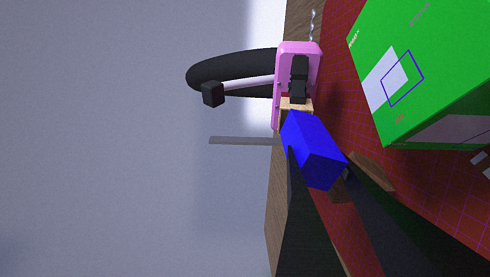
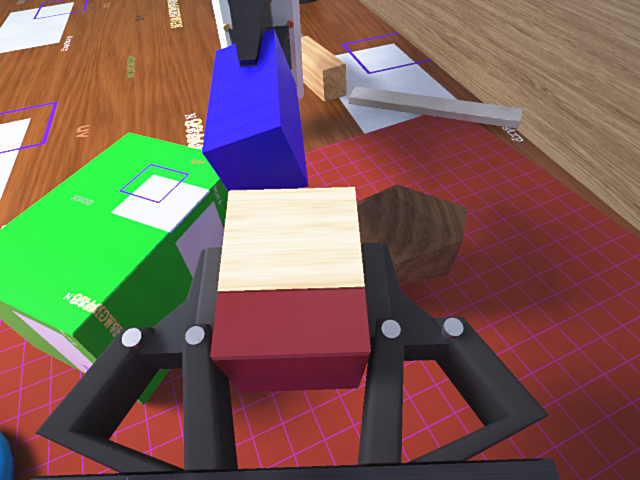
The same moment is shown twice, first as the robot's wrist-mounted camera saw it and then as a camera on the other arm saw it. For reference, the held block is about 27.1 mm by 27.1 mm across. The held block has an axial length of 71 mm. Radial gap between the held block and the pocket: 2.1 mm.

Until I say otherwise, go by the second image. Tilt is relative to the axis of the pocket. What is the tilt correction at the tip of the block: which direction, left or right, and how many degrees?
Left, 3.1°

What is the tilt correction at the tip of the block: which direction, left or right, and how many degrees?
Left, 3.1°

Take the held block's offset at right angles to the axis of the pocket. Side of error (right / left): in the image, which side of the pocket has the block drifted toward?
Left

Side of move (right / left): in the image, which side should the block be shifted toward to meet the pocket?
Right

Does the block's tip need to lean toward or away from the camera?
It needs to lean away from the camera.

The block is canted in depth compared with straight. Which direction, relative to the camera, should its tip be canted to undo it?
Away from the camera

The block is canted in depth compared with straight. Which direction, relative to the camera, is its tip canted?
Toward the camera

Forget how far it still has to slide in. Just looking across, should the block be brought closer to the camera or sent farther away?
closer

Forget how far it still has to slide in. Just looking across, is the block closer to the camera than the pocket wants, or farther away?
farther away
